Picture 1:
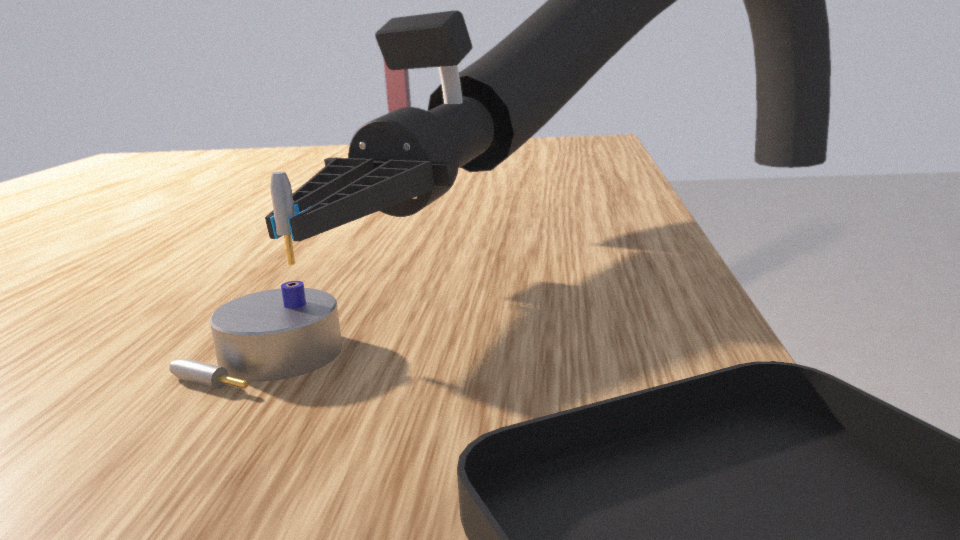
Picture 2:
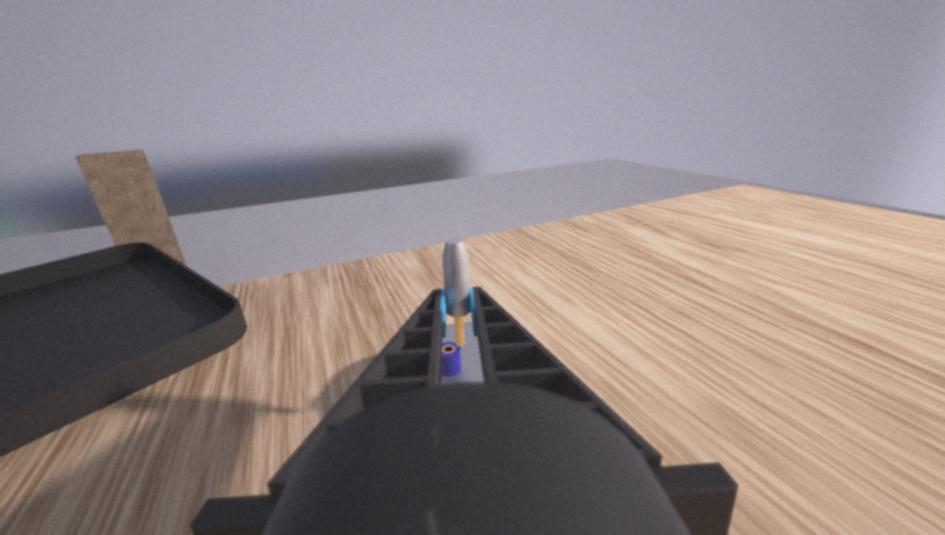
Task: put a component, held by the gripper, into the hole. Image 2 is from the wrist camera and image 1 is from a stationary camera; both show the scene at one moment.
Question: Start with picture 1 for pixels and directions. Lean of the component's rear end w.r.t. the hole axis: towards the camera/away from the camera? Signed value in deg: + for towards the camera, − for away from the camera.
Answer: 0

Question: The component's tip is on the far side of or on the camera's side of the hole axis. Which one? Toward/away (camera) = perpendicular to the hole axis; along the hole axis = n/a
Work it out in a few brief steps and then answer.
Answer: Picture 1: tip at (291, 264), hole at (292, 284)
Picture 2: tip at (460, 344), hole at (448, 349)
Let g be the gap along the axis, d the offset away from picture 1's camera, and s the offset to the right in picture 1
s ≈ 1.3 mm
In picture 1 it looks 10.9 mm out along the axis: 0.95 g + 0.31 d = 10.9
In picture 2 it looks 1.6 mm out along the axis: 0.8 g - 0.45 d - 0.4 s = 1.6
Solving: g = 8.2 mm, d = 9.9 mm
=> Far side
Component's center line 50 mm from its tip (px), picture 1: (278, 174)
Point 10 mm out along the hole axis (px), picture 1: (289, 266)
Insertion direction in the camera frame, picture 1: [0.05, 0.95, 0.32]
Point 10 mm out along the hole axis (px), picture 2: (447, 331)
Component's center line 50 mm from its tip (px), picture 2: (454, 242)
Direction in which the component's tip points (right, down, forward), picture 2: [0.04, 0.91, 0.40]
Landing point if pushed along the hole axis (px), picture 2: (461, 359)
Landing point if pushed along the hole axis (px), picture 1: (293, 278)

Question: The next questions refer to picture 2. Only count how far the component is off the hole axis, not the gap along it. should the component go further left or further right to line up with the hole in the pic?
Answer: further left
